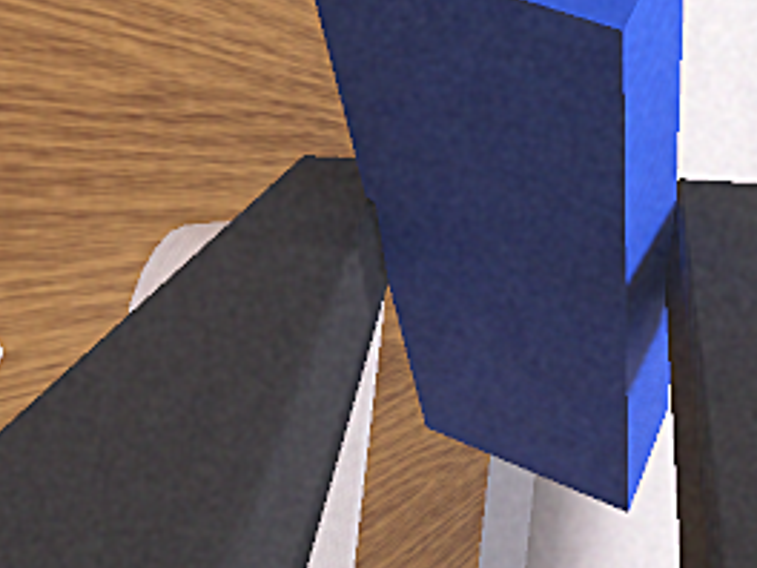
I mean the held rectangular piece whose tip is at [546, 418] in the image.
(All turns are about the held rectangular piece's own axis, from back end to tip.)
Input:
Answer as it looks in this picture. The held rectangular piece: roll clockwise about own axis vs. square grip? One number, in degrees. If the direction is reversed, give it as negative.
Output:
20

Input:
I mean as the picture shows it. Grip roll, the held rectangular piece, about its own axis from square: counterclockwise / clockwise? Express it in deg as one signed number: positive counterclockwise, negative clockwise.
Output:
-20

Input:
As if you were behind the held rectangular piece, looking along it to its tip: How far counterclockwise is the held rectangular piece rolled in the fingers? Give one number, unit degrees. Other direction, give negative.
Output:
-20
